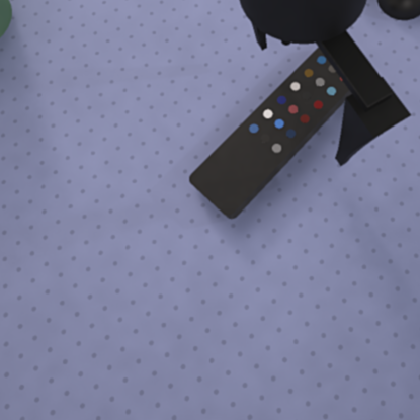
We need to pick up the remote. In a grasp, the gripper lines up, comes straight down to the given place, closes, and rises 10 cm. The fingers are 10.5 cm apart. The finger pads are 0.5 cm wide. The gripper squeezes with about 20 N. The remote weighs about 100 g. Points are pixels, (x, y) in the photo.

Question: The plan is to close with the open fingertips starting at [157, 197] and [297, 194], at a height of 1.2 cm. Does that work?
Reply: No
